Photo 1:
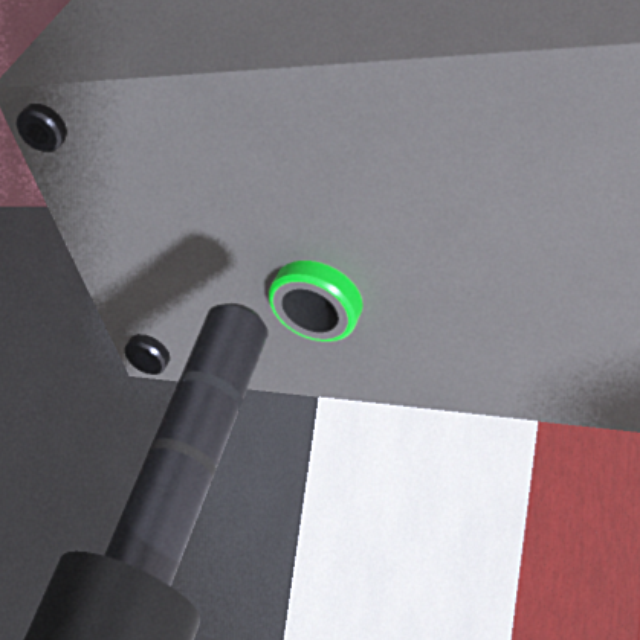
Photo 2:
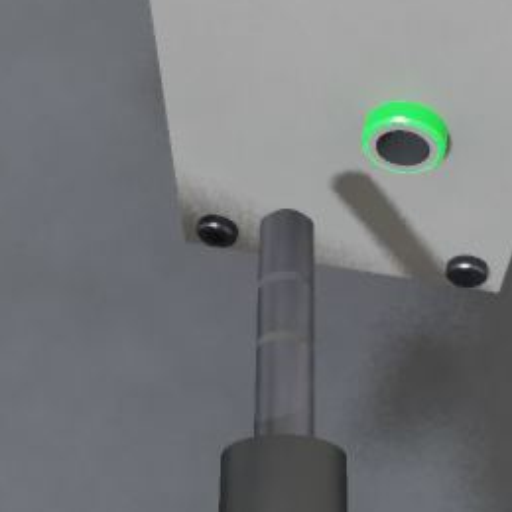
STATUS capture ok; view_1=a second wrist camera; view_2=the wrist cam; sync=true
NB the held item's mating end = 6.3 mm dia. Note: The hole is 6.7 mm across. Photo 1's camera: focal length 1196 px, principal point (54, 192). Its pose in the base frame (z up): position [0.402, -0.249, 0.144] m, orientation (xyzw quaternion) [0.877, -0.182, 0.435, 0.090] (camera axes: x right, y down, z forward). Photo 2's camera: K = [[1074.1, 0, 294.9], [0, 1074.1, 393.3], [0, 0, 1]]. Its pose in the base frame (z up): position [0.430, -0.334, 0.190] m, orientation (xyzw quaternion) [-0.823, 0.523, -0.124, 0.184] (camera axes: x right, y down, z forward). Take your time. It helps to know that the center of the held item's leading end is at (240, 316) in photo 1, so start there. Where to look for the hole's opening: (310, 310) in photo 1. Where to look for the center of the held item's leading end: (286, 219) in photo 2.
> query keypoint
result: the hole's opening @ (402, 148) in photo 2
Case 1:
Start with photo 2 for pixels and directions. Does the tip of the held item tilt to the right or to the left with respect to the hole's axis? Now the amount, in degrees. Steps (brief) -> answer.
Tip at (286, 219)
30 mm back along its center line: (283, 458)
If it were straight, that would be at (233, 453)
The difference has a component of 49.9 px to the right
At about 9.56 px/mm, that's 49.9 / 9.56 = 5.2 mm
Its rear end leans asin(5.2 / 30) = 10° that way, so its tip points to the left
So: left, 10°
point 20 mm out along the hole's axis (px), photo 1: (243, 442)
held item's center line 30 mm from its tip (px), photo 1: (129, 590)
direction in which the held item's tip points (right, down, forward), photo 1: [0.41, -0.74, 0.53]
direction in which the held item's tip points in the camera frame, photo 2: [0.01, -0.90, 0.43]
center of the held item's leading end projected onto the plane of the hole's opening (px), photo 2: (307, 128)
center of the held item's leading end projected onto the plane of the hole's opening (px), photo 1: (289, 230)
